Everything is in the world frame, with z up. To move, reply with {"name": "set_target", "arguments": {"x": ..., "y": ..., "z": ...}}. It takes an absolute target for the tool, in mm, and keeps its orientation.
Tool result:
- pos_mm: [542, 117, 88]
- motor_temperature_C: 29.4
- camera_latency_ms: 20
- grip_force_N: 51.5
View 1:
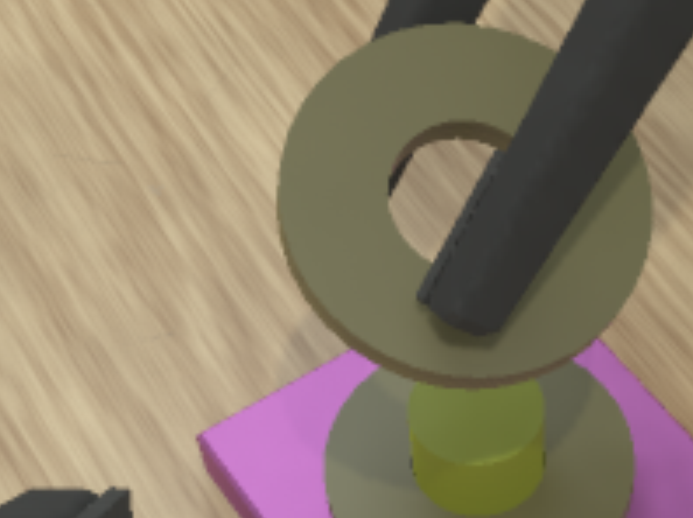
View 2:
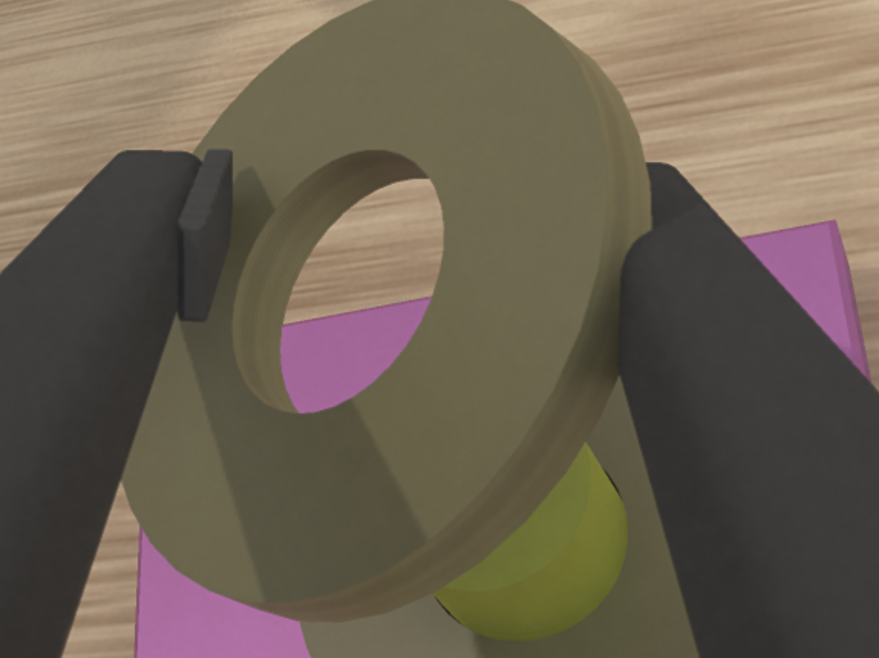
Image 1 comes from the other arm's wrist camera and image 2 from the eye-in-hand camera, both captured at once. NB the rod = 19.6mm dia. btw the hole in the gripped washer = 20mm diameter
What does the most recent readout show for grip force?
51.5 N

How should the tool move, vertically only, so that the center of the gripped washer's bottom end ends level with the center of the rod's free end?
{"name": "set_target", "arguments": {"x": 542, "y": 117, "z": 51}}

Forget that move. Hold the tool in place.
{"name": "set_target", "arguments": {"x": 542, "y": 117, "z": 88}}
